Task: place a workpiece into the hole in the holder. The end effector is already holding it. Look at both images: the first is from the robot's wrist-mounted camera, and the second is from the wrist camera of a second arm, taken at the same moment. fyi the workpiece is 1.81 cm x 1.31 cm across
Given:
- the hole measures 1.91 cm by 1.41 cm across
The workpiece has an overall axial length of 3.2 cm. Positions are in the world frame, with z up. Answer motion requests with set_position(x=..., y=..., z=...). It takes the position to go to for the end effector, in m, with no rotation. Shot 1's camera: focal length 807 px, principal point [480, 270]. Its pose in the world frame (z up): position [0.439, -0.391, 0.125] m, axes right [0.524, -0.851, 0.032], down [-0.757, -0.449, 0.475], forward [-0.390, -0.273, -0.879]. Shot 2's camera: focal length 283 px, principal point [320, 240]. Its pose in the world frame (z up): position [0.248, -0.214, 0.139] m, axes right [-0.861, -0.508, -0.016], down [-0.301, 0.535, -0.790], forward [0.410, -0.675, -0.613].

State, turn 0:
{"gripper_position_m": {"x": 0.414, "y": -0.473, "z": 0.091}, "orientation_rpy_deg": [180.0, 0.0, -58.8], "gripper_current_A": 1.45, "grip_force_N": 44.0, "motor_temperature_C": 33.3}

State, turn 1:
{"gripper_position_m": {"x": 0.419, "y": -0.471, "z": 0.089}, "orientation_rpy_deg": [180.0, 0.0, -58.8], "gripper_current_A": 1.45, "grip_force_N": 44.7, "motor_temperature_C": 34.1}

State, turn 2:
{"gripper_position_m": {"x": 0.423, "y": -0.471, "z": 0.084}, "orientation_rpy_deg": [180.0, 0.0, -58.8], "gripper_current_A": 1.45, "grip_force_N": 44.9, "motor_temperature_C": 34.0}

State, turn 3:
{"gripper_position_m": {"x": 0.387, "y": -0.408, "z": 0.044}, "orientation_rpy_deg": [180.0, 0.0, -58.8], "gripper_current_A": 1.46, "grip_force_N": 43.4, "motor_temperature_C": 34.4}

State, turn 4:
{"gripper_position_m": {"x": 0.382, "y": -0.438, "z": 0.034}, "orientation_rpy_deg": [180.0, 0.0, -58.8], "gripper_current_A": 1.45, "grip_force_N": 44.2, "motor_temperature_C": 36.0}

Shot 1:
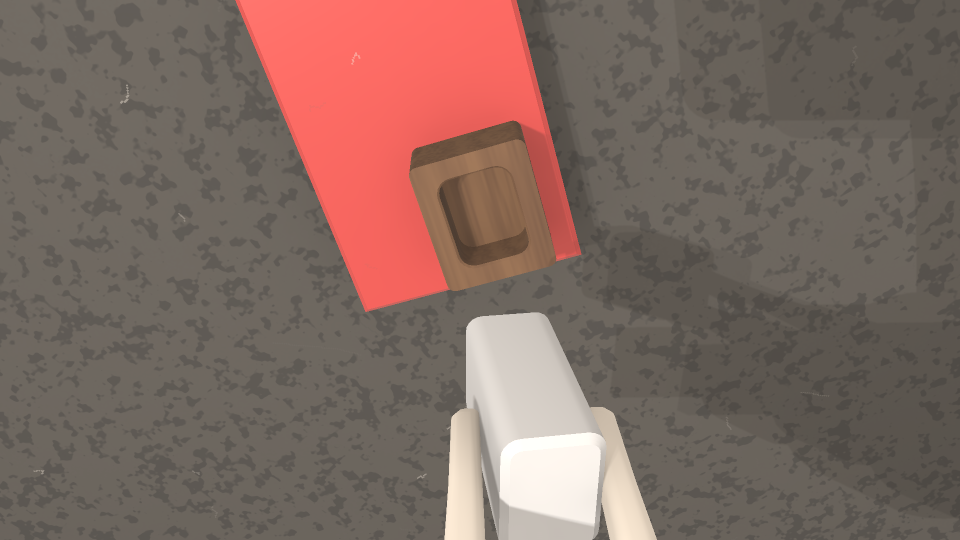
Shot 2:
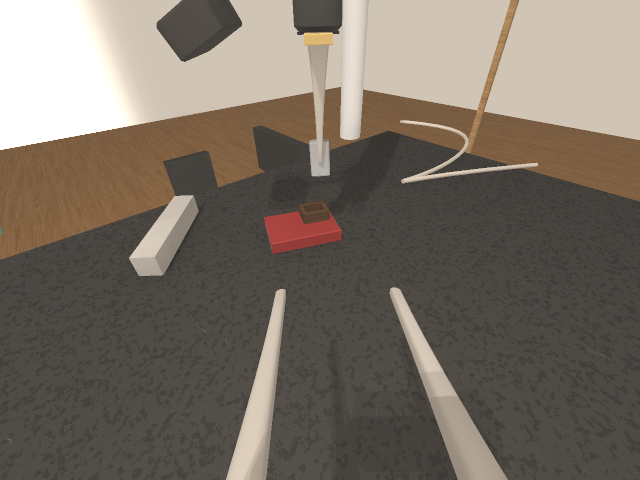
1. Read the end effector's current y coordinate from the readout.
-0.438 m
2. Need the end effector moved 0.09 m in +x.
set_position(x=0.472, y=-0.438, z=0.034)
